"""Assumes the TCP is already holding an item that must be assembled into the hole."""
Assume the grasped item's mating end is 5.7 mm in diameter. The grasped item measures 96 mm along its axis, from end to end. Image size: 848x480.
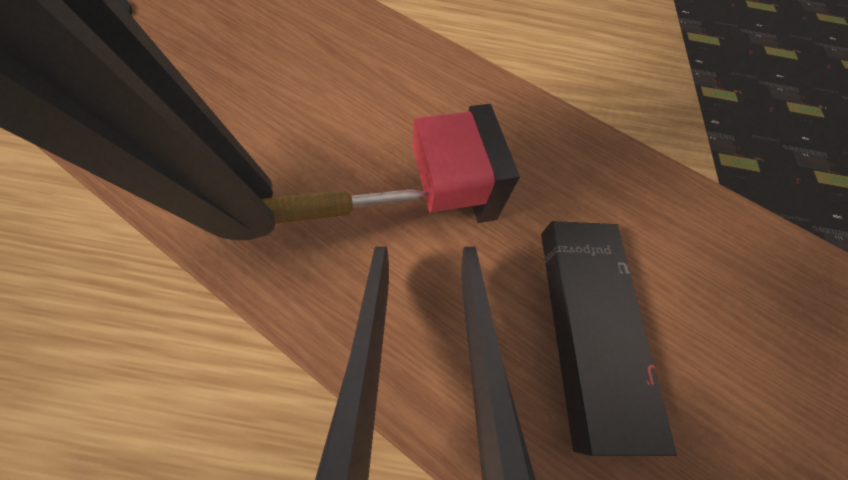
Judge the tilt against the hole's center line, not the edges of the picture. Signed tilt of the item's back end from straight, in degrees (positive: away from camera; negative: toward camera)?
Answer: -4.0°
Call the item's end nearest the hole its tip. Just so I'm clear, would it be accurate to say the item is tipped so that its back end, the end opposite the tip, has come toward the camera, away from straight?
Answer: Yes
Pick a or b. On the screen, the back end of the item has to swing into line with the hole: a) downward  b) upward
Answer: a
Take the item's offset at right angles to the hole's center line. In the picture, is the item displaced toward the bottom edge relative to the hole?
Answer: Yes
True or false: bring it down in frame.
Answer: False
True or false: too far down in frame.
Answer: True
